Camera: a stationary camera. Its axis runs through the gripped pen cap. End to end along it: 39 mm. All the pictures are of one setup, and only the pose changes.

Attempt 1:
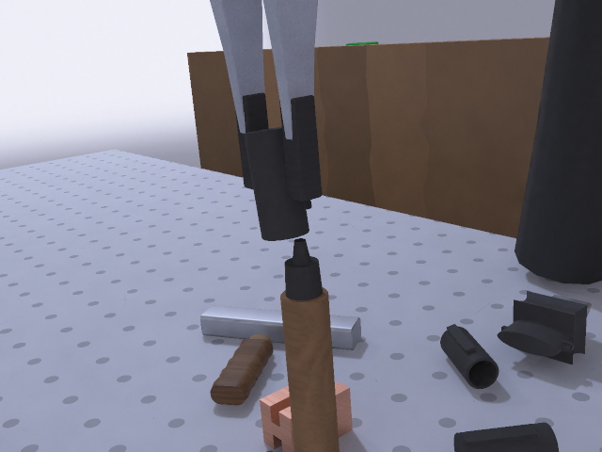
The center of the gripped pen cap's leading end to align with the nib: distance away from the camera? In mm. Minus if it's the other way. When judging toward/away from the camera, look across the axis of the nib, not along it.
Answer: -3.7

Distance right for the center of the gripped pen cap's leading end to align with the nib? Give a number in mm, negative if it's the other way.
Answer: +5.0

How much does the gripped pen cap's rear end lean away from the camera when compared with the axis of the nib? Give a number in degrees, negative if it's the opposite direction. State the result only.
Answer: +6.0

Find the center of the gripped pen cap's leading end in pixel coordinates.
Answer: [285, 234]

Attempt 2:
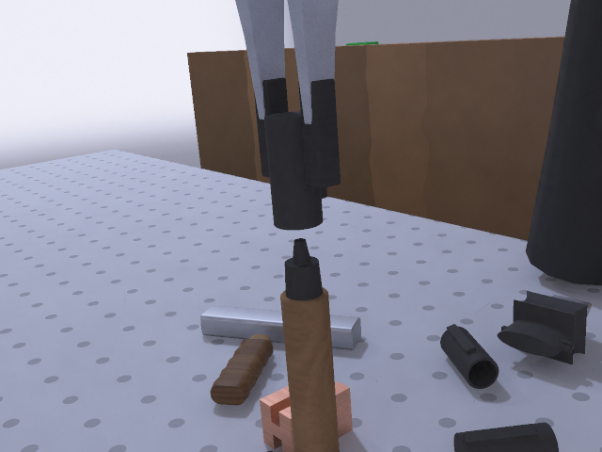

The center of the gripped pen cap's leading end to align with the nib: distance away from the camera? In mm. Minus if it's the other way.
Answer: 0.0

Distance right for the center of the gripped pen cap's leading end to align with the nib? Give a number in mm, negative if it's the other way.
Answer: 0.0

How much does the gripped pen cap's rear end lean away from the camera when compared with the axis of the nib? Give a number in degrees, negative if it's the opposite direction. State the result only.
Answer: 0.0

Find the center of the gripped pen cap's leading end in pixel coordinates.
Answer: [298, 223]

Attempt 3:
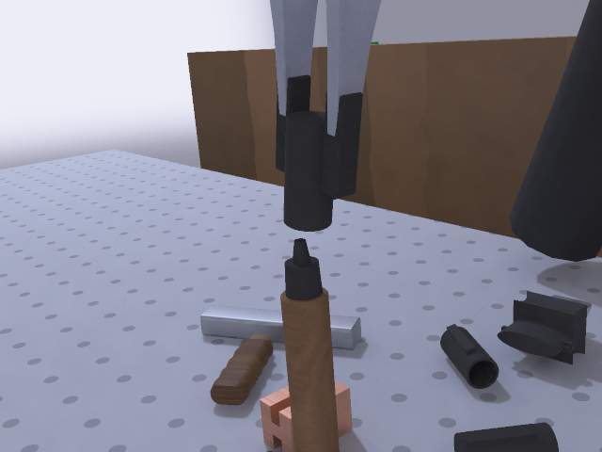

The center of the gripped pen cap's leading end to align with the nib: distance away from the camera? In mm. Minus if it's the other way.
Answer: -3.5

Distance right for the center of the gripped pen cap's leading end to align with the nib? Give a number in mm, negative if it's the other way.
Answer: -3.3

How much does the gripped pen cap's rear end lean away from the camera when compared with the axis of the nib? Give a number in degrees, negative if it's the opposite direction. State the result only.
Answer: -9.4

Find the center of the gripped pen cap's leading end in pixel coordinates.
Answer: [307, 221]
